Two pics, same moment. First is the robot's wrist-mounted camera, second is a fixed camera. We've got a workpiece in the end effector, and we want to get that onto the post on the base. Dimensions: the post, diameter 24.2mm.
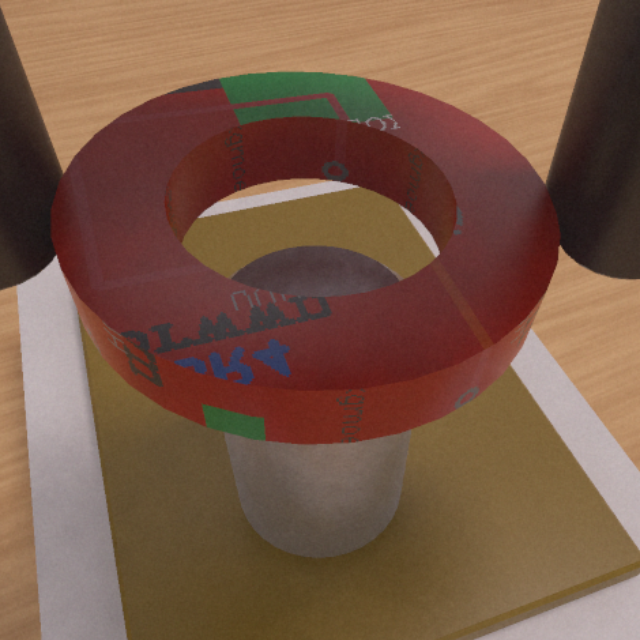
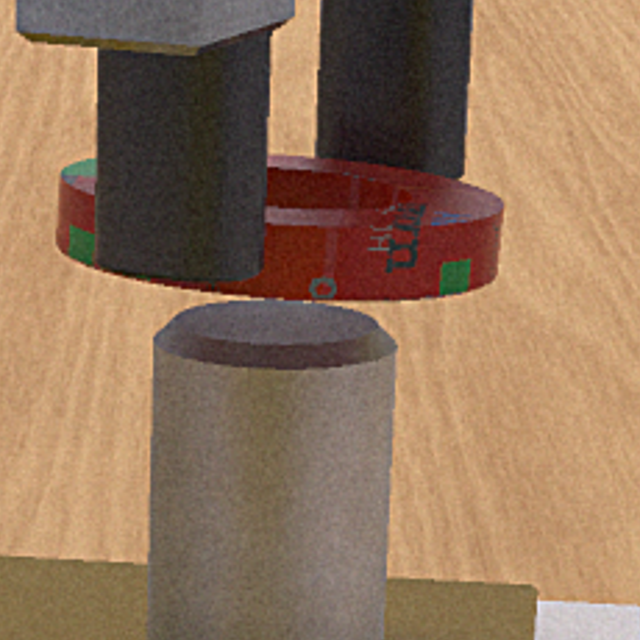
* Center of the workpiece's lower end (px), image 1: (312,257)
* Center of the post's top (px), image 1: (314,306)
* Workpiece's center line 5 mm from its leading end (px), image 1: (313,213)
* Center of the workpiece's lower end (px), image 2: (275,258)
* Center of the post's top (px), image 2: (275,321)
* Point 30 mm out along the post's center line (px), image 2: (286,13)
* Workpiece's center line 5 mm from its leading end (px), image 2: (279,208)
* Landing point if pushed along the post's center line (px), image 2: (273,321)
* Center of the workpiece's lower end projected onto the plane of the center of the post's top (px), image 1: (313,304)

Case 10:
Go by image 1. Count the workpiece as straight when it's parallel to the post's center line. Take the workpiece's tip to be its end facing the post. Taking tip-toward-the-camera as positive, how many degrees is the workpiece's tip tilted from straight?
-2 degrees

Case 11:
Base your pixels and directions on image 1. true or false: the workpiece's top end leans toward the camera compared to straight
true

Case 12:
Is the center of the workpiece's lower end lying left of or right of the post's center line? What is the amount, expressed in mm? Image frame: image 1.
0.1 mm left

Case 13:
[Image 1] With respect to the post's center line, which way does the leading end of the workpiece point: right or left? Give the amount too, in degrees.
2° left

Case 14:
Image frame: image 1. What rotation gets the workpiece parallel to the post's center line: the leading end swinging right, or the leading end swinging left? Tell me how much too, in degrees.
2° right

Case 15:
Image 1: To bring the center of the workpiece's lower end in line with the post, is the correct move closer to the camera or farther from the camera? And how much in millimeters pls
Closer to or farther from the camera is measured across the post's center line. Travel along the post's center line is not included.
0.2 mm closer

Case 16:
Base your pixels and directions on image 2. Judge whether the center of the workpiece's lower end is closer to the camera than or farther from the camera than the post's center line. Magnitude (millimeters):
0.0 mm
